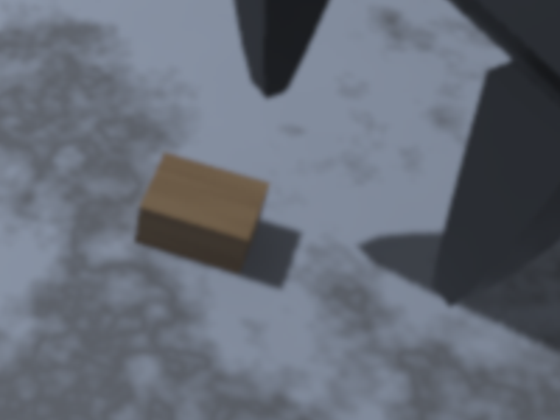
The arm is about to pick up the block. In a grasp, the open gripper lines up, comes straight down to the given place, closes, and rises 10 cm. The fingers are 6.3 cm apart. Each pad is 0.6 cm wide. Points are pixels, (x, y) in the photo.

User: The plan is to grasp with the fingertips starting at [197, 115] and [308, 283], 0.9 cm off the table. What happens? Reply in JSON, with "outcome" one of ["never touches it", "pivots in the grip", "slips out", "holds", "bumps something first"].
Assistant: {"outcome": "slips out"}
